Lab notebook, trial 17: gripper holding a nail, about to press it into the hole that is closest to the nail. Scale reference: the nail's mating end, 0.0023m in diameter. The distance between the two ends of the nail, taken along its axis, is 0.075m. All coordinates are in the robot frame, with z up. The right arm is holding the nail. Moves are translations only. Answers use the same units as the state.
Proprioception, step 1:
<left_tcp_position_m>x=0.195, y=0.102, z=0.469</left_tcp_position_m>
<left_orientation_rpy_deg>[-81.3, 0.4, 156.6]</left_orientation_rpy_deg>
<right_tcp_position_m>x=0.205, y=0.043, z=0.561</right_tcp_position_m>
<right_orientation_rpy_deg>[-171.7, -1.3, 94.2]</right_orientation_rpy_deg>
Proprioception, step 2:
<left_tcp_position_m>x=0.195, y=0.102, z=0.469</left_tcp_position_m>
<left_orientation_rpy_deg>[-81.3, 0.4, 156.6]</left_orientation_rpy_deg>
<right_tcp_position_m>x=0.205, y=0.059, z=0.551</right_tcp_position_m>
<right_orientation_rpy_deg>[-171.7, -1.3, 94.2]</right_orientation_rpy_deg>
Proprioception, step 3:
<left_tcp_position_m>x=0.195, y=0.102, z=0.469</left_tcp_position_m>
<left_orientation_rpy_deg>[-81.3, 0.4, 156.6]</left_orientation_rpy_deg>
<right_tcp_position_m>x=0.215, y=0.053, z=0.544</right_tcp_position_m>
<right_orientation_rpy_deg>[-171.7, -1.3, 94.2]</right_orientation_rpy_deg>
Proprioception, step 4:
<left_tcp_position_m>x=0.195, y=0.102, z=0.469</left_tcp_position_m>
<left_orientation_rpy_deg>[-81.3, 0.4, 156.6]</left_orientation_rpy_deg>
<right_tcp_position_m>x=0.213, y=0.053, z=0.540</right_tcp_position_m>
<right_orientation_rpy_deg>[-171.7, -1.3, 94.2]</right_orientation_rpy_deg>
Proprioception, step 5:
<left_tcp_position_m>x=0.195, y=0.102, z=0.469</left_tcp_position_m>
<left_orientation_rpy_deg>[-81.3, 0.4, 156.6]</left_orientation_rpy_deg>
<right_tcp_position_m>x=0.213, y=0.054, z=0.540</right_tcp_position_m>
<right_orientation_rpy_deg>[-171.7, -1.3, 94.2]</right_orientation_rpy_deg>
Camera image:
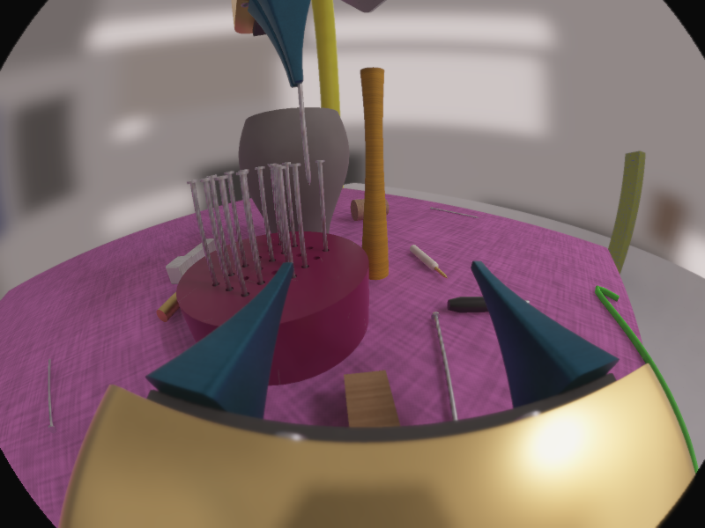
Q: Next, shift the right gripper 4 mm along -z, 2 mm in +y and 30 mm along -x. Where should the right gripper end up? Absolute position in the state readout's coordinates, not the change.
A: x=0.183, y=0.056, z=0.536
